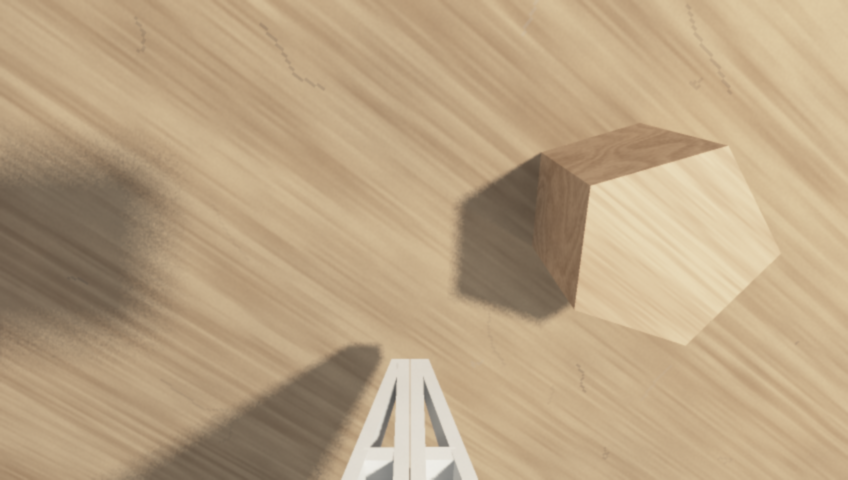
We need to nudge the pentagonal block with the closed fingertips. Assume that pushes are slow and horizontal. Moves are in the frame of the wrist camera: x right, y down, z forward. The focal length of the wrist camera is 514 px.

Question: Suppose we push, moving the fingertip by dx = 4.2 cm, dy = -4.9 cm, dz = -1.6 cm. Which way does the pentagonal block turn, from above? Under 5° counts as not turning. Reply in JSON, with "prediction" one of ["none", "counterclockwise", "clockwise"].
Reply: {"prediction": "clockwise"}

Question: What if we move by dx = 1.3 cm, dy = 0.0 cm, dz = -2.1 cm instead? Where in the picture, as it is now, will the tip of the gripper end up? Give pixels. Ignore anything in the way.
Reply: [469, 391]
